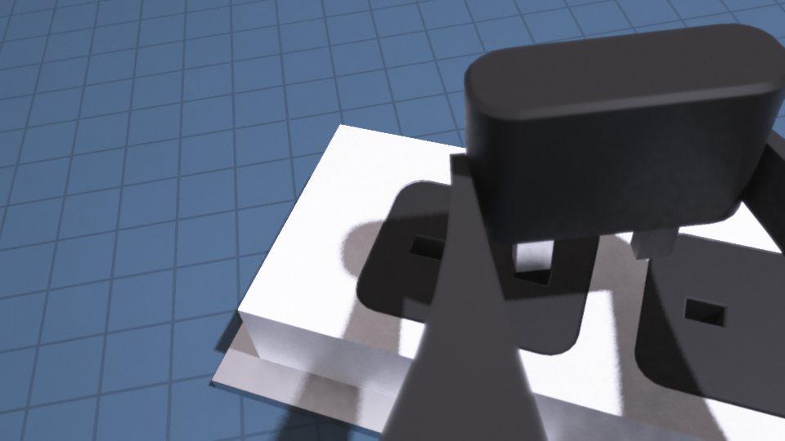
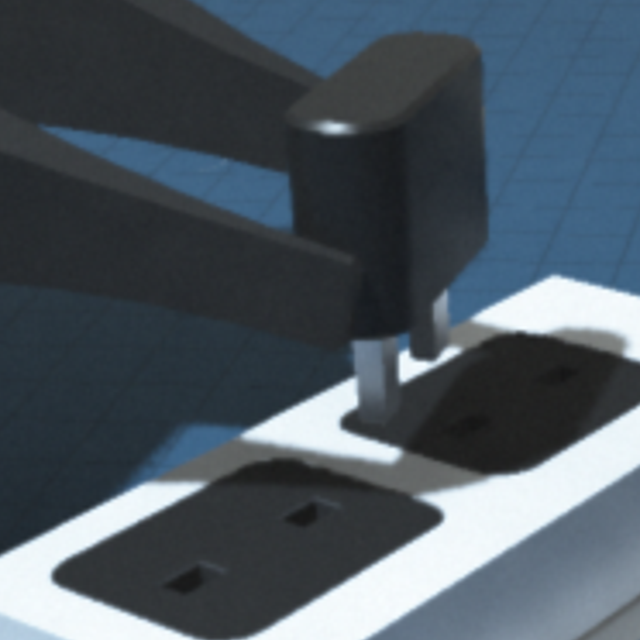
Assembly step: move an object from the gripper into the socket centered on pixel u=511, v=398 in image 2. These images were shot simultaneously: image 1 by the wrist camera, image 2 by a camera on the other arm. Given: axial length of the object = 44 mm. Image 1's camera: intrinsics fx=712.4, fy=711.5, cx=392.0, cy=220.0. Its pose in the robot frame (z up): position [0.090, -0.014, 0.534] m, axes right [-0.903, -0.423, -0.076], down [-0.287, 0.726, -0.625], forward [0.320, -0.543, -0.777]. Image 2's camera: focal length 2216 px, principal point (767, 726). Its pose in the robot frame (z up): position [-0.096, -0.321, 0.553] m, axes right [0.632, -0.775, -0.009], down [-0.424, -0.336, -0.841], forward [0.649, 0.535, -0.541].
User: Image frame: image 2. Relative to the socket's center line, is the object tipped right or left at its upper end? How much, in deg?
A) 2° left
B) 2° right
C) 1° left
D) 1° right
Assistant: B

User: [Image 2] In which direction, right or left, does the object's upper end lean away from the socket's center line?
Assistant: Right

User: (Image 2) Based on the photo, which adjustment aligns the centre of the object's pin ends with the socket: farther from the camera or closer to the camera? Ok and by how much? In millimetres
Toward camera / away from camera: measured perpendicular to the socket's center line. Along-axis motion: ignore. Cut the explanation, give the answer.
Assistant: Farther, 15.0 mm

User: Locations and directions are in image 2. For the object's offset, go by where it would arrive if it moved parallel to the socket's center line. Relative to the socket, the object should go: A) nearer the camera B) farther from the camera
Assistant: B

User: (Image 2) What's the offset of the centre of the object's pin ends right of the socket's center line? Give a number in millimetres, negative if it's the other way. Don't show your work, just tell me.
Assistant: -15.1

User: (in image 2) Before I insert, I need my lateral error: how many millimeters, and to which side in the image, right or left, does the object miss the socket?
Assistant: 15.1 mm, left

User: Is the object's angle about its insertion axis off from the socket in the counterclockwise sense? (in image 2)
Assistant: Yes.

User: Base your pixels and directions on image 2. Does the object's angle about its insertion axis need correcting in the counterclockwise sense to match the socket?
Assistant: No.

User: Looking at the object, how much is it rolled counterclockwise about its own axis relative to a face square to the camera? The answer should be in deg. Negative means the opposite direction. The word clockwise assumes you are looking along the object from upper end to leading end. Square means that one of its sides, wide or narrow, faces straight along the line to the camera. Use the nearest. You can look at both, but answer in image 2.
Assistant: -20

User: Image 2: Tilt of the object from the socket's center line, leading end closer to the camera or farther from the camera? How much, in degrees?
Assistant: 0°
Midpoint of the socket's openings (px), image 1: (479, 258)
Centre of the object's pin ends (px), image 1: (590, 257)
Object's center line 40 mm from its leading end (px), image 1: (621, 87)
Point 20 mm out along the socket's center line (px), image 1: (481, 195)
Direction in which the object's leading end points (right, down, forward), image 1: [0.10, 0.65, 0.75]
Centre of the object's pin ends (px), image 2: (406, 384)
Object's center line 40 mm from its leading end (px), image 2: (388, 104)
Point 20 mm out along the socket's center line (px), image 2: (501, 273)
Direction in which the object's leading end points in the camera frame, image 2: [-0.03, 0.85, 0.53]
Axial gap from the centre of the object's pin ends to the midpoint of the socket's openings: 10.1 mm
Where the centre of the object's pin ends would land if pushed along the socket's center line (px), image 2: (412, 448)
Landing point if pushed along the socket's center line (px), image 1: (583, 287)

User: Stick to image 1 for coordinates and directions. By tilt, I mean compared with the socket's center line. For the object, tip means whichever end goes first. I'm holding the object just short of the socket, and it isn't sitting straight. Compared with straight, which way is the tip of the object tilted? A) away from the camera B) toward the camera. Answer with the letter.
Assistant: B
